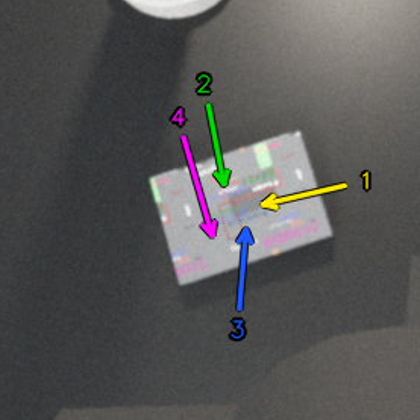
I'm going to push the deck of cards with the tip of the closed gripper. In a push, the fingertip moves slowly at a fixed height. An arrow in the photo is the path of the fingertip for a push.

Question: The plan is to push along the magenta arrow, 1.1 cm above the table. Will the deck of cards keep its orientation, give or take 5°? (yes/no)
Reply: no
